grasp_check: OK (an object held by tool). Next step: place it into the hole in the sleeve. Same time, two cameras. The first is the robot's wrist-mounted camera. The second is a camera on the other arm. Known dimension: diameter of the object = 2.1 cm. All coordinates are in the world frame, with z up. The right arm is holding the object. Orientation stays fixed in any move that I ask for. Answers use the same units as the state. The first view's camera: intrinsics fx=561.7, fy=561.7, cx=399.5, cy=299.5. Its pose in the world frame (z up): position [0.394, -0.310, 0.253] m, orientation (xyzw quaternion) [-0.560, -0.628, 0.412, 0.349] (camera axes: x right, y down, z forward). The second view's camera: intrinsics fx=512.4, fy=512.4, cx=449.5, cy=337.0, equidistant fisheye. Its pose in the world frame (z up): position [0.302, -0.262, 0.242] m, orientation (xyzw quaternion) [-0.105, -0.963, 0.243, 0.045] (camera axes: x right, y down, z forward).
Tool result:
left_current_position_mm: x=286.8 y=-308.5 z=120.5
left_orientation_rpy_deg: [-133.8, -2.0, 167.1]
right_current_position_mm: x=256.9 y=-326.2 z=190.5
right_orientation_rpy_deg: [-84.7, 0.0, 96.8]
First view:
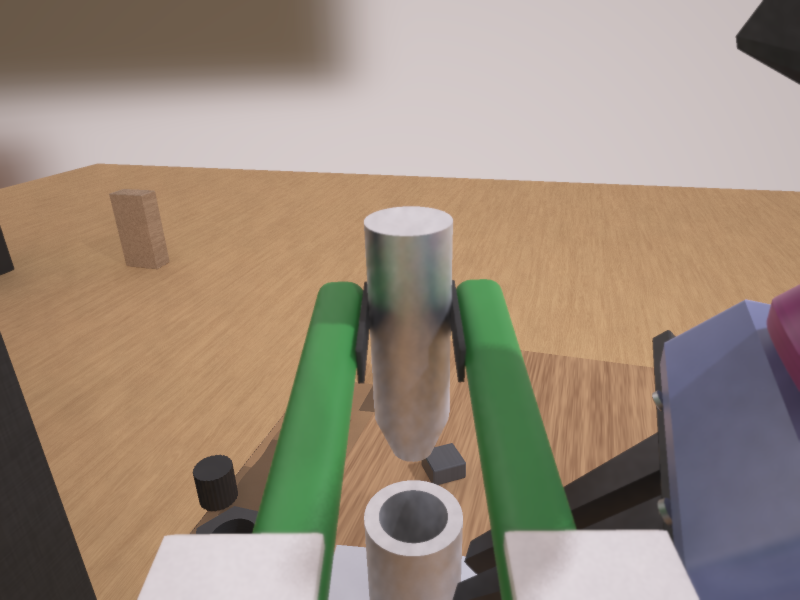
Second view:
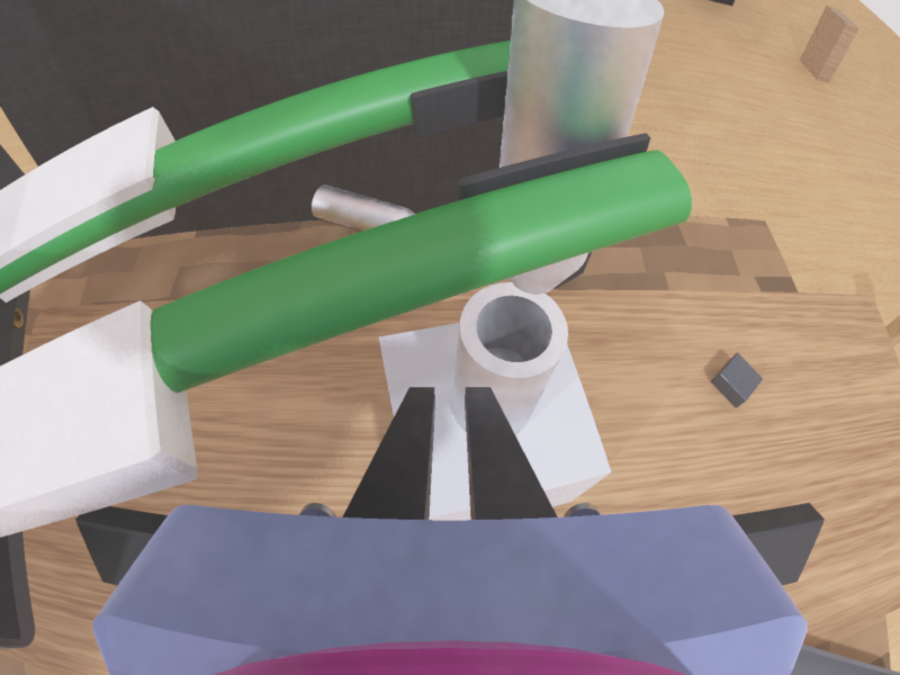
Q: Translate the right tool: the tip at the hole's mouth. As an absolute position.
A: x=257.8 y=-326.2 z=164.9

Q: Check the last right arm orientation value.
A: [-84.7, 0.0, 96.8]

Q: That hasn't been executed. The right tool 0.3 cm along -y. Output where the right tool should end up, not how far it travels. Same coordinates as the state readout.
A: x=256.9 y=-329.2 z=190.5
